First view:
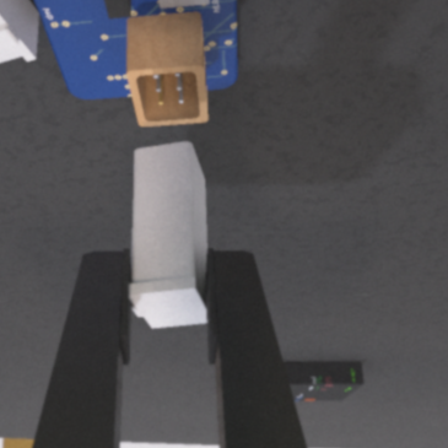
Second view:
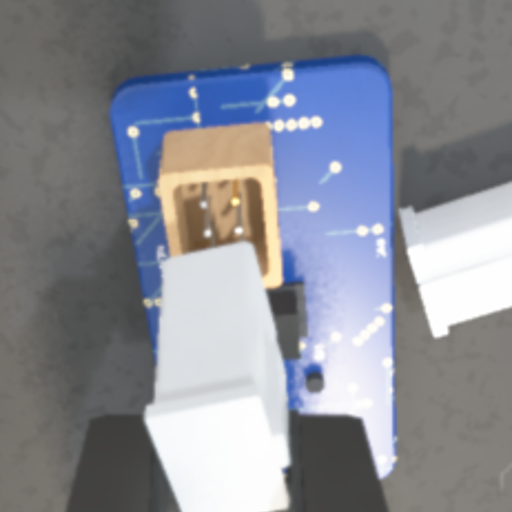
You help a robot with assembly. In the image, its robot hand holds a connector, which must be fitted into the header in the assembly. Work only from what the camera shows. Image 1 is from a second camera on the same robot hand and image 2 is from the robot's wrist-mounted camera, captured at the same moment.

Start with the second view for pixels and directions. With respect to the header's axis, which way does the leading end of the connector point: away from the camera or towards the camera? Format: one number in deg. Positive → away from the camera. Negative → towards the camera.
-2
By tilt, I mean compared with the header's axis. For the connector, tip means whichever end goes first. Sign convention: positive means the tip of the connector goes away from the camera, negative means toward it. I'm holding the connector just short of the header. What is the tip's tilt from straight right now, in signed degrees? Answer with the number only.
-2
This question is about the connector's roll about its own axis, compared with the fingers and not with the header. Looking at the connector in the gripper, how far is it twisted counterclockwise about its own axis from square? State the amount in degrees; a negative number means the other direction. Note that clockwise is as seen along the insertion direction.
14
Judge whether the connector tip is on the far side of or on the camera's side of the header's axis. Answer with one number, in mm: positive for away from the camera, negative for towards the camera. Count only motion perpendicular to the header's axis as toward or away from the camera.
0
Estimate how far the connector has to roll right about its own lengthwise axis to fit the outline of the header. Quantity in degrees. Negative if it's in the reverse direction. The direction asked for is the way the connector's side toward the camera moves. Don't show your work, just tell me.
8
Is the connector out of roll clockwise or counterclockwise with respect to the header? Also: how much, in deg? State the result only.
8° counterclockwise
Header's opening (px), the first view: (169, 98)
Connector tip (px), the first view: (170, 165)
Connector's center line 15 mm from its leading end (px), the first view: (171, 234)
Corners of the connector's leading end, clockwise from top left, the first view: (132, 148), (190, 139), (205, 181), (153, 188)
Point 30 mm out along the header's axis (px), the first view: (172, 232)
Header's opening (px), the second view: (222, 232)
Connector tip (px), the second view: (221, 297)
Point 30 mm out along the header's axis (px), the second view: (219, 364)
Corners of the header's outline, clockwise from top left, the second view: (171, 184), (261, 176), (270, 277), (186, 284)
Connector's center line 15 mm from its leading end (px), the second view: (221, 374)
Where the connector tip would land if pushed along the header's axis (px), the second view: (222, 233)
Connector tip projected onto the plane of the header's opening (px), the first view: (169, 97)
